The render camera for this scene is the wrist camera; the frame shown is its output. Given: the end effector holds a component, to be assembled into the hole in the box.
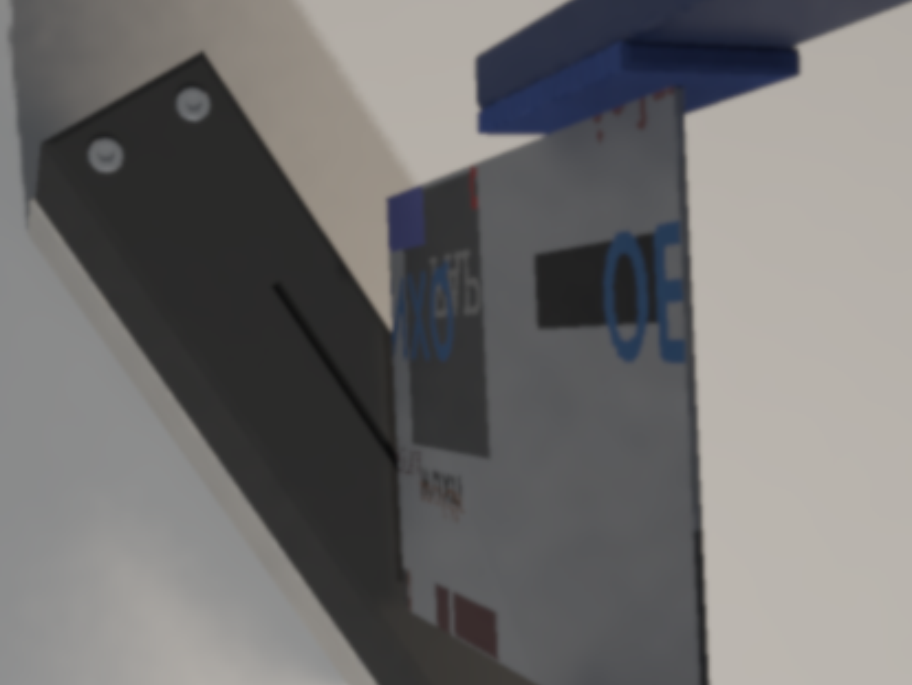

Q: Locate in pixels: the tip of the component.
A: (398, 403)
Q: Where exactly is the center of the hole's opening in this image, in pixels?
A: (390, 452)
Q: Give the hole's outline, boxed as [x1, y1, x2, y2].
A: [275, 286, 500, 611]
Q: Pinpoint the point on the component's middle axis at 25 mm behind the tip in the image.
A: (456, 409)
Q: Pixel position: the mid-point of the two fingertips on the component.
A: (564, 419)
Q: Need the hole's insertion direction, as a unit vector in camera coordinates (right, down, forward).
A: [-0.38, 0.05, 0.93]
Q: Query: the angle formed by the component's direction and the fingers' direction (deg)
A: 0
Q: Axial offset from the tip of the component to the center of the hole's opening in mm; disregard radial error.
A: Can't tell exactly from nearly end-on: roughly 0 to 11 mm. A look from the side would help.
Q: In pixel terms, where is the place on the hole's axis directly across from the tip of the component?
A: (399, 453)
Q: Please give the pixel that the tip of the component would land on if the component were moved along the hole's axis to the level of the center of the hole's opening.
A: (390, 403)
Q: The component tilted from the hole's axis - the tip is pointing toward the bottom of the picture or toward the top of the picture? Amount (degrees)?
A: 2 degrees up
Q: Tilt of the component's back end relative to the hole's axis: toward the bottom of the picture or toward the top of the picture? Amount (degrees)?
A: 2 degrees down
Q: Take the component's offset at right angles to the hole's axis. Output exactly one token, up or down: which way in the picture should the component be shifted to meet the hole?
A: down
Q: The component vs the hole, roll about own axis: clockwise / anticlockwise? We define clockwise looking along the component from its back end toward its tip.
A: Clockwise
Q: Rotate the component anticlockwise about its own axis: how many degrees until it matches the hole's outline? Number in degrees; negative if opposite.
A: 31
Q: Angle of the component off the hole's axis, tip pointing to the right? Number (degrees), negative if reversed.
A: -1
